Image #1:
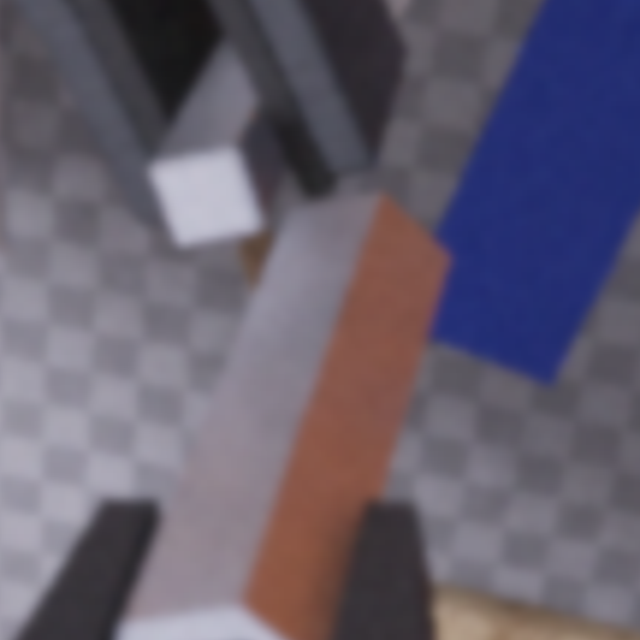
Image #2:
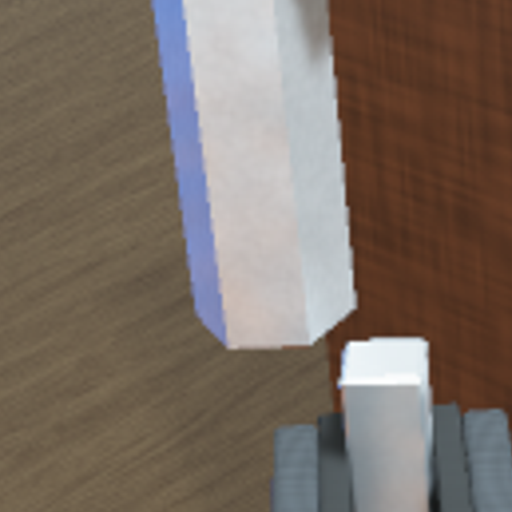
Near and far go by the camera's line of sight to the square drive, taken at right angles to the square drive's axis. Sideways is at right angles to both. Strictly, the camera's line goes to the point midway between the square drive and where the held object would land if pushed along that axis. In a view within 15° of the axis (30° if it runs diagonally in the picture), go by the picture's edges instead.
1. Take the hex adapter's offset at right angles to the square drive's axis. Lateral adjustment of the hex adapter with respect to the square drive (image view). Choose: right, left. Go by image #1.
Left
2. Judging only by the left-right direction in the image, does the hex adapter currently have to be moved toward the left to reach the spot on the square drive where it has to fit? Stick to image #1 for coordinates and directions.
Yes
